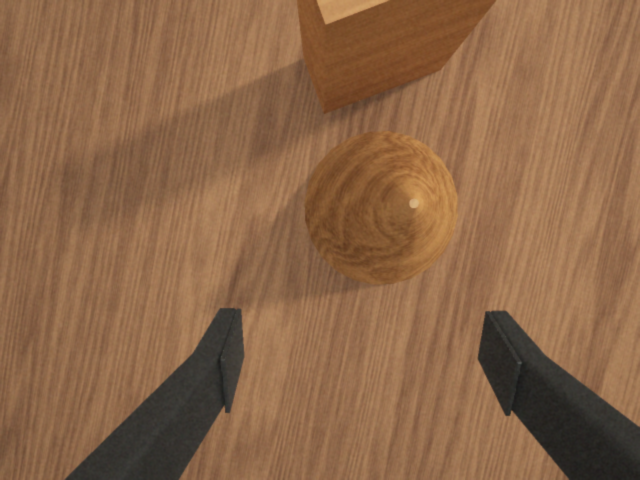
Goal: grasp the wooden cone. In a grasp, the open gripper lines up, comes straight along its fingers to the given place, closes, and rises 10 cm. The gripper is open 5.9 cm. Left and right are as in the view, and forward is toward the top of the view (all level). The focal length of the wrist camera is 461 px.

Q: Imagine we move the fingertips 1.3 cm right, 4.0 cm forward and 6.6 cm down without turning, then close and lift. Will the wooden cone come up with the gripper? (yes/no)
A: yes

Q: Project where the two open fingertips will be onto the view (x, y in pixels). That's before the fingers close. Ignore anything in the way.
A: [305, 188] and [458, 189]
